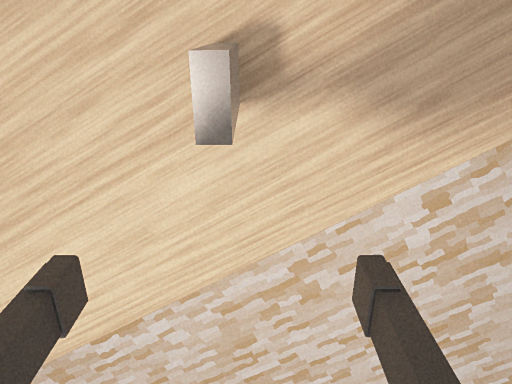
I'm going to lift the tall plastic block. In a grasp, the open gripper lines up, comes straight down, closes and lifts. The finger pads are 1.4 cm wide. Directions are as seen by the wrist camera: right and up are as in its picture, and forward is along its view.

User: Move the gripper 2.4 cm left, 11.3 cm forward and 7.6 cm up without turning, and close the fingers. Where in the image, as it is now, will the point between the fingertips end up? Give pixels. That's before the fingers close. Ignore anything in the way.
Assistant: [198, 107]

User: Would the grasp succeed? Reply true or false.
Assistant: true

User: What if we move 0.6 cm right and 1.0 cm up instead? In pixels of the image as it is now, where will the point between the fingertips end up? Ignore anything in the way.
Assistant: [241, 244]

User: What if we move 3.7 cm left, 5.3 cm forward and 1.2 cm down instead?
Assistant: [146, 278]

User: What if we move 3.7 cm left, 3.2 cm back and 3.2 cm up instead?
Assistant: [24, 162]

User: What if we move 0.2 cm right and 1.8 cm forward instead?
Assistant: [230, 266]
